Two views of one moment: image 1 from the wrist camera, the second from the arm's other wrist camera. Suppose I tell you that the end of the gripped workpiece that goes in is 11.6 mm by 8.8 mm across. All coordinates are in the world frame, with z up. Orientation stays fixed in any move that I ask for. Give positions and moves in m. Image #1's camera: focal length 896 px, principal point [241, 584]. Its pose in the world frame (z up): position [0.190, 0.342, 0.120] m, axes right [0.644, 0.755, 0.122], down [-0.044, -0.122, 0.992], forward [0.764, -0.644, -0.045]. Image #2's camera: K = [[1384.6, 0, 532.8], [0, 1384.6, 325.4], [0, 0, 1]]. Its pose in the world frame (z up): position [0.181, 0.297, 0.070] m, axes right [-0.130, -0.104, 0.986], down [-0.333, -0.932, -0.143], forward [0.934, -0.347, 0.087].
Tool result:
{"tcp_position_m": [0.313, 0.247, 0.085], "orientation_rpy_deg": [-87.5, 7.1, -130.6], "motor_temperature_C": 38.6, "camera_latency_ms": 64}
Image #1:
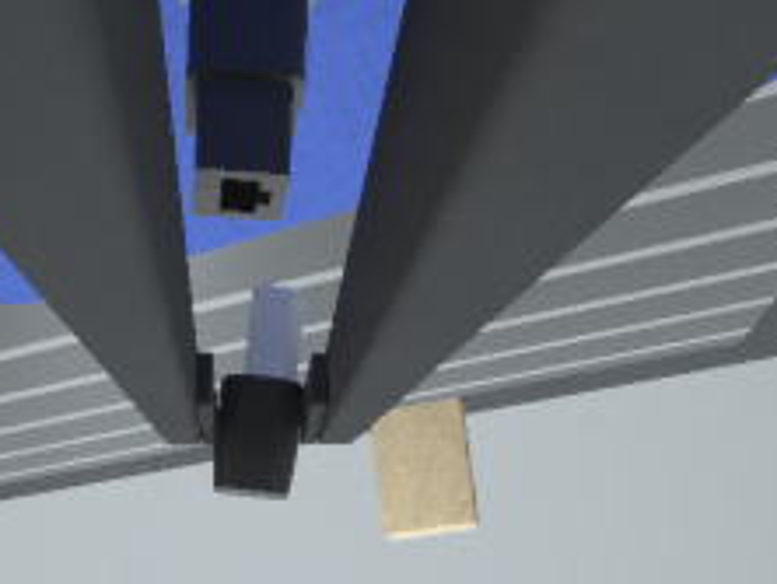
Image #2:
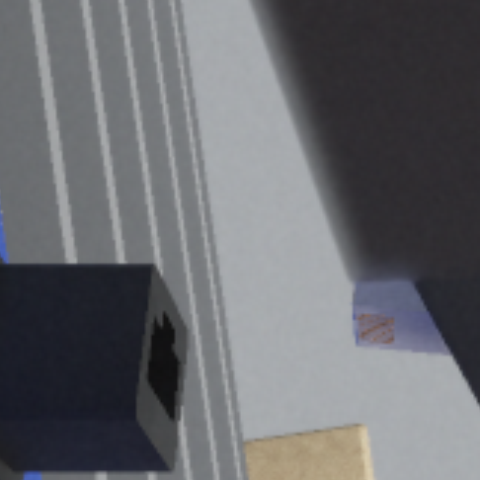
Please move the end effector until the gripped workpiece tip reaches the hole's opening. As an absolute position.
[0.315, 0.241, 0.065]
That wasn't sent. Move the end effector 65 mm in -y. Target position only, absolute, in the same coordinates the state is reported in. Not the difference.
[0.313, 0.182, 0.085]
